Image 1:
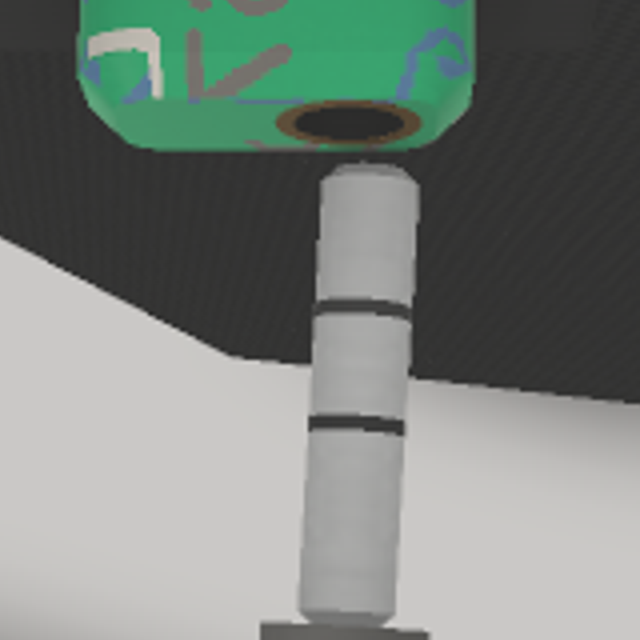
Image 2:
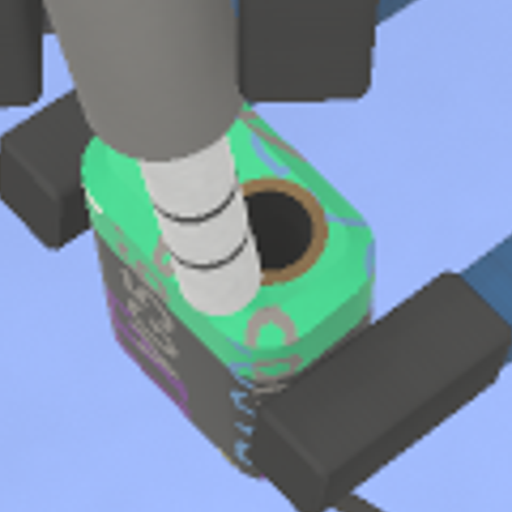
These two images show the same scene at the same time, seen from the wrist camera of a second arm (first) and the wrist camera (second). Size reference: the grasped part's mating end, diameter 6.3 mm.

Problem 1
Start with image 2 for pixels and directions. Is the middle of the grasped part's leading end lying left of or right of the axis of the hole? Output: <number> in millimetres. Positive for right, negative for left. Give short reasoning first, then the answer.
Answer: Tip at [222, 283], hole at [268, 230]
Gap along the axis ≈ 1.3 mm
Pushed straight in, it lands at [222, 290]
Its miss has a component of 49.3 px left
Scale that way ≈ 12.84 px/mm
Offset = 49.3 / 12.84 = 3.8 mm
So: -3.8
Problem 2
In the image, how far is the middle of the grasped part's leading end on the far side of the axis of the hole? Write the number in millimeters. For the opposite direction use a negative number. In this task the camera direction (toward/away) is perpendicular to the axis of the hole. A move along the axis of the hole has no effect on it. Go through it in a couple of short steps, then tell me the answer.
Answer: Image 2: tip at [222, 283], hole at [268, 230]
Image 1: tip at [371, 170], hole at [348, 123]
Let g be the gap along the axis, d the offset away from image 2's camera, and s the offset to the right in image 2
s ≈ -3.8 mm
In image 2 it looks -3.8 mm out along the axis: 0.45 g + 0.89 d + 0.02 s = -3.8
In image 1 it looks 3.1 mm out along the axis: 0.95 g - 0.19 d - 0.24 s = 3.1
Solving: g = 1.3 mm, d = -4.9 mm
So: -4.9
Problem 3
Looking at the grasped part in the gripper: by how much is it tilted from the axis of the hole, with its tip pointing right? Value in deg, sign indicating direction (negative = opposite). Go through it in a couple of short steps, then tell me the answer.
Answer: Tip at [222, 283]
30 mm back along its center line: [164, 86]
If it were straight, that would be at [204, 83]
The difference has a component of 40.5 px left
At about 15.34 px/mm, that's 40.5 / 15.34 = 2.6 mm
Its tail end leans asin(2.6 / 30) = 5° that way, so its tip points right
So: 5
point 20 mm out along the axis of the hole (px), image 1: [348, 435]
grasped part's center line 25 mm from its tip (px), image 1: [349, 550]
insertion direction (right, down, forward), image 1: [0.00, -0.99, 0.13]
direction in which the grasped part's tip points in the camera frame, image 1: [0.06, -1.00, 0.06]
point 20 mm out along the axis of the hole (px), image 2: [262, 101]
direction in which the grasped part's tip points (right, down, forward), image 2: [0.15, 0.32, 0.94]
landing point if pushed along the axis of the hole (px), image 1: [371, 151]
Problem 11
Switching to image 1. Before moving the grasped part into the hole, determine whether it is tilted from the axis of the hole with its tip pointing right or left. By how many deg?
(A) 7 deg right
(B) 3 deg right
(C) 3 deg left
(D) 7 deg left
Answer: B
